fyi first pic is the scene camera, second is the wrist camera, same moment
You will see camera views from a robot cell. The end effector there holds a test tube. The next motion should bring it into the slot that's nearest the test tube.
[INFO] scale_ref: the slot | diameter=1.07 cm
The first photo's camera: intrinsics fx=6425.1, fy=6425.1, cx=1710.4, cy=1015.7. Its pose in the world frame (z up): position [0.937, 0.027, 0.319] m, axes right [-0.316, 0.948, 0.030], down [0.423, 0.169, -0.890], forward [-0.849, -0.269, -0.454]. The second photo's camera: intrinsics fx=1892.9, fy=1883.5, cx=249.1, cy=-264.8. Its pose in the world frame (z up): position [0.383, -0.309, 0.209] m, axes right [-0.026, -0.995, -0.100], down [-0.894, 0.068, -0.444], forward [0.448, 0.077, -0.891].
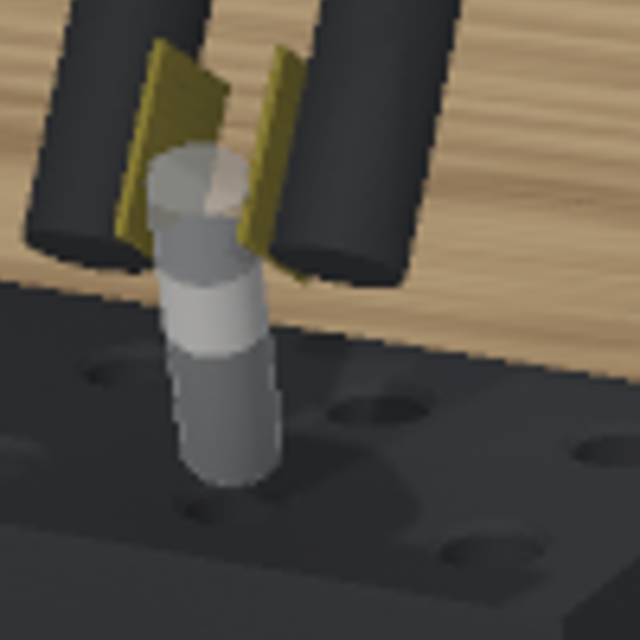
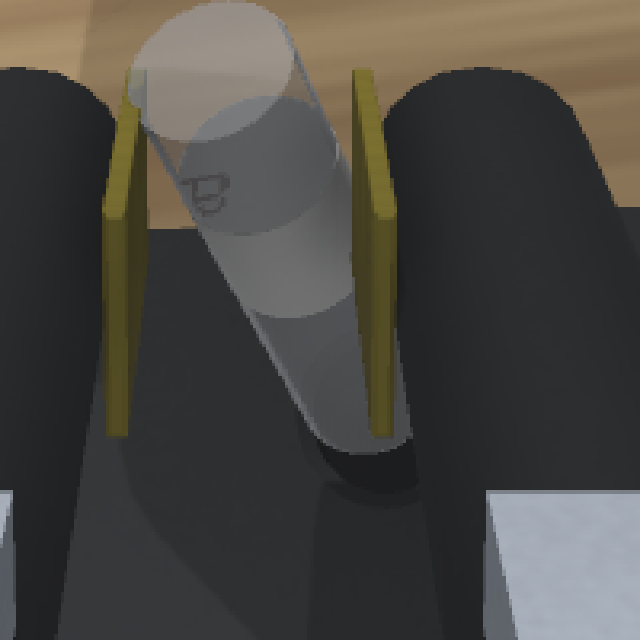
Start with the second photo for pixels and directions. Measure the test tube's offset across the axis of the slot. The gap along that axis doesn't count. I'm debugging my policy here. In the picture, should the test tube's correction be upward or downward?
Downward
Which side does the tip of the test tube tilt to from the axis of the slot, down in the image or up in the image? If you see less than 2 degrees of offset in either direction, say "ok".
down
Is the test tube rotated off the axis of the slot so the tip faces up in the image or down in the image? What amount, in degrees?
down, 21 degrees
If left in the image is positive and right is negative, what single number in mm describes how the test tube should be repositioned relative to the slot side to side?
-0.6 mm
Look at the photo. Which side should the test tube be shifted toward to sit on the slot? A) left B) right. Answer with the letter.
B
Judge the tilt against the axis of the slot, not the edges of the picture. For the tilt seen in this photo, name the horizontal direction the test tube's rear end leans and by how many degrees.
Left, 11°
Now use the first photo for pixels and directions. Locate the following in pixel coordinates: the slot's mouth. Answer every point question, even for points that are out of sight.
(236, 500)
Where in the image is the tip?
(233, 454)
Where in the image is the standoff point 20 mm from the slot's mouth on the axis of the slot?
(221, 318)
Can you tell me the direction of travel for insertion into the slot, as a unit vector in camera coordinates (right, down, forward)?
[-0.03, 0.89, 0.45]
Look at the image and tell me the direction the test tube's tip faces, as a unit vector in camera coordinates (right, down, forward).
[-0.09, 0.63, 0.77]
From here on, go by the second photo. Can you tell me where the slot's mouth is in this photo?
(383, 414)
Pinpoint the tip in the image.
(371, 392)
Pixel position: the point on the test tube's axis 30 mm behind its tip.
(252, 153)
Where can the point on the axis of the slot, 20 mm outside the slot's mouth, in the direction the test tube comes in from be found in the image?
(372, 376)
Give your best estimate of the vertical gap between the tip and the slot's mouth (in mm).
5.6 mm
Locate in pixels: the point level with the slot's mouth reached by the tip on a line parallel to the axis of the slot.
(374, 402)
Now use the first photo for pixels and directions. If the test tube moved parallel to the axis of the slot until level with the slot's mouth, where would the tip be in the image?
(237, 504)
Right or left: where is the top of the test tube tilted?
left
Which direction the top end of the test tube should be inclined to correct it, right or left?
It should be inclined to the right.
